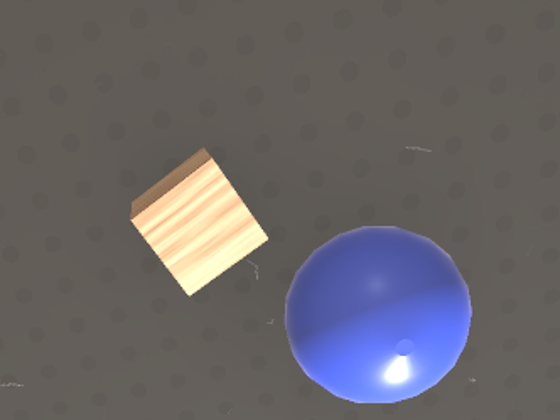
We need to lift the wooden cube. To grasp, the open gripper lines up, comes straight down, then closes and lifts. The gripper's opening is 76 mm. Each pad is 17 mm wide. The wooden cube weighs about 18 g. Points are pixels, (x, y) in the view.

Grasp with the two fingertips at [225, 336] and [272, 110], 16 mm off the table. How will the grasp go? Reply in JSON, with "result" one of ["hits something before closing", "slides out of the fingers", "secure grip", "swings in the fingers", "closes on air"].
{"result": "slides out of the fingers"}
